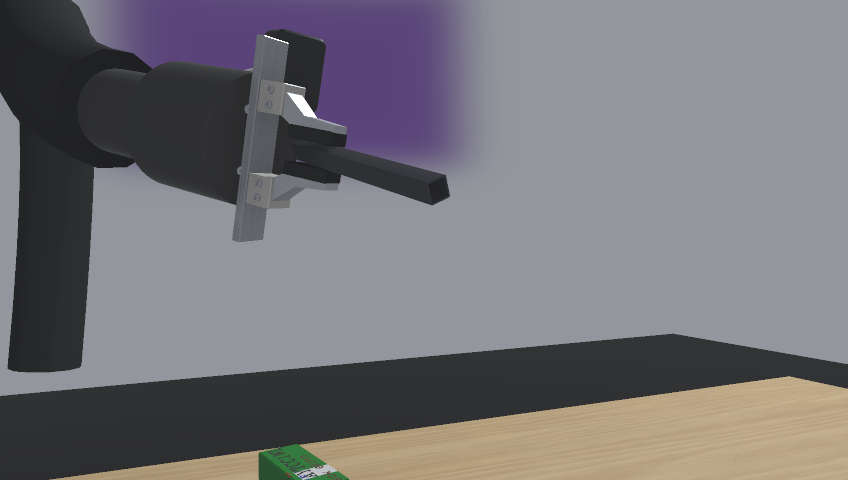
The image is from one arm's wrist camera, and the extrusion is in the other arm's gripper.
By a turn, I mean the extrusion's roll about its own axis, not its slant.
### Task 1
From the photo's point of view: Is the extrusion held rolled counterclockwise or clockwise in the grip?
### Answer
counterclockwise

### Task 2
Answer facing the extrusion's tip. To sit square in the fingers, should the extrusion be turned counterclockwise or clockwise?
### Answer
clockwise
